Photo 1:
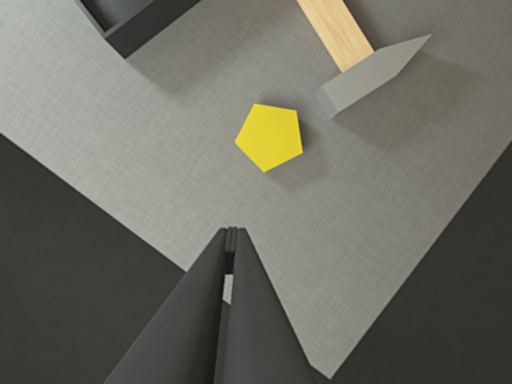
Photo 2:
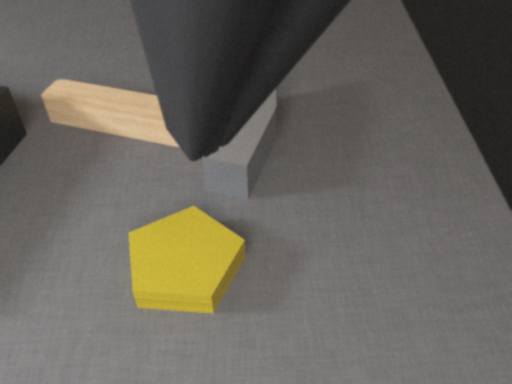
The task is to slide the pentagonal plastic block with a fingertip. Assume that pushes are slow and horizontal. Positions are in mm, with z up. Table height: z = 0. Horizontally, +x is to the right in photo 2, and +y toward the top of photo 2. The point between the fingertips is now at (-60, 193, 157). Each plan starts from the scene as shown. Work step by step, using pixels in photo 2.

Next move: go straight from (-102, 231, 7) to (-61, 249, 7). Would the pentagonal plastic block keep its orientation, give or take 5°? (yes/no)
Center of mass: (183, 259)
Path: (149, 318) to (229, 289)
Looking along the push, its line passes 29 mm right of the center of mass.
Pushing on the right turns it counterclockwise.
Answer: no

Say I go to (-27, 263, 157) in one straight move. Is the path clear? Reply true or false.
Path of the gripper's tip: (197, 136) to (300, 17)
Height above the table: 157 mm to 157 mm
Nothing is in the way.
Answer: true

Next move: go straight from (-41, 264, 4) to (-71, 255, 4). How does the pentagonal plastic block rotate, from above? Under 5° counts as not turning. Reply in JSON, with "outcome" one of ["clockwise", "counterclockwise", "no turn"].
Center of mass: (183, 259)
Path: (265, 270) to (212, 284)
Looking along the push, its line passes 19 mm left of the center of mass.
Pushing on the left turns it clockwise.
Answer: {"outcome": "clockwise"}

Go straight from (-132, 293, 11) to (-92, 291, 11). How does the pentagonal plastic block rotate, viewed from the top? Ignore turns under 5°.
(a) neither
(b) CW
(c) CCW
Center of mass: (183, 259)
Path: (113, 226) to (179, 228)
Looking along the push, its line passes 21 mm left of the center of mass.
Pushing on the left turns it clockwise.
Answer: b

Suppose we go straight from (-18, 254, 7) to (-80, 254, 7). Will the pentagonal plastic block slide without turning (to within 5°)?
Center of mass: (183, 259)
Path: (308, 281) to (196, 283)
Looking along the push, its line passes 16 mm left of the center of mass.
Pushing on the left turns it clockwise.
Answer: No
